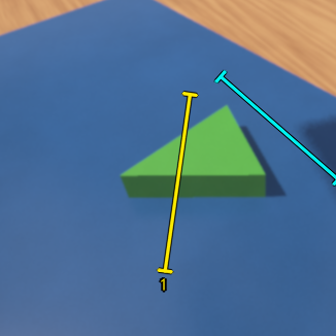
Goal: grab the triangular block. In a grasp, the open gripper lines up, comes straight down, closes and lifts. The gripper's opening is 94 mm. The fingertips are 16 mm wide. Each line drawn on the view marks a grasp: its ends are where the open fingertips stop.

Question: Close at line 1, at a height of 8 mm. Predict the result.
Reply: It's held firmly, and lifts cleanly.
